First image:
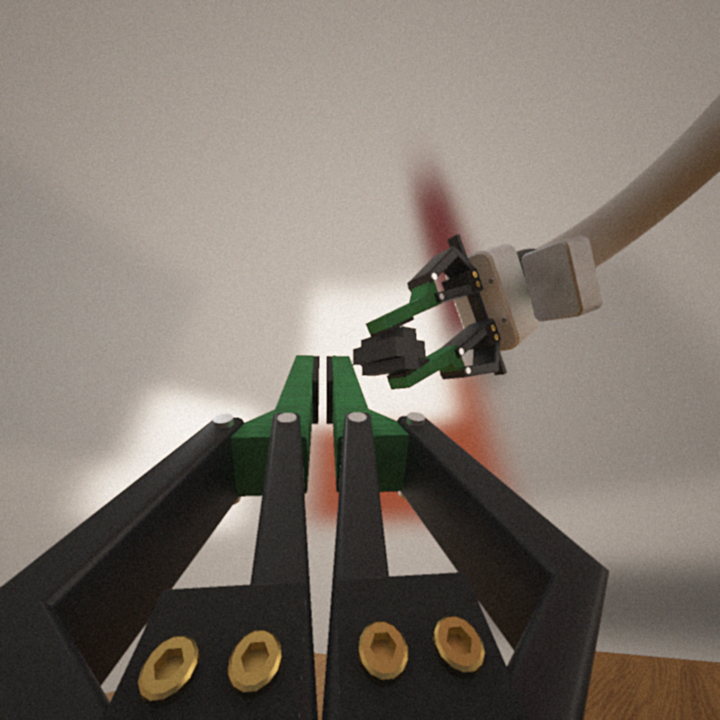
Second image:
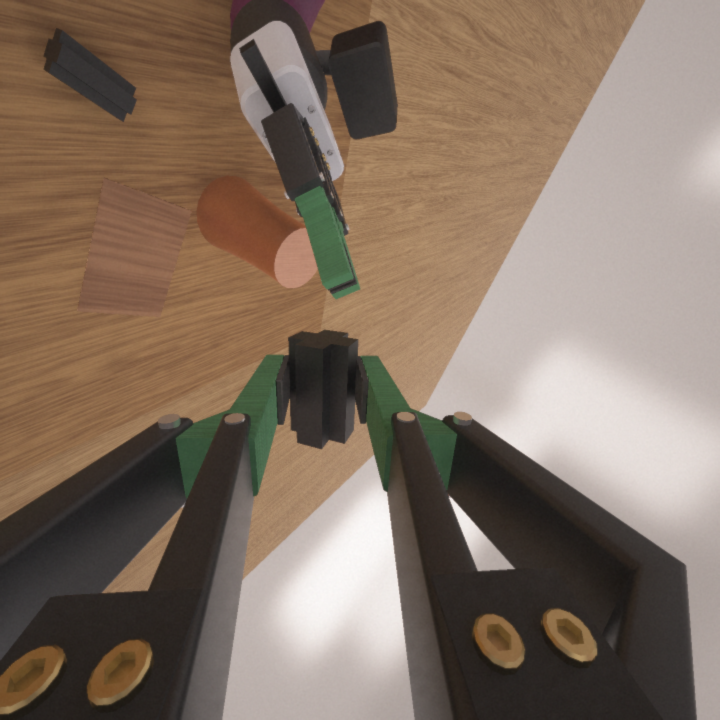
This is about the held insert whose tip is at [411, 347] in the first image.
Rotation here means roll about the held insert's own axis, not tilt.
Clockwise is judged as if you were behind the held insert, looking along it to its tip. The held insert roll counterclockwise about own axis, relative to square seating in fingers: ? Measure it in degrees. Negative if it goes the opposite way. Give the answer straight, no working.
25
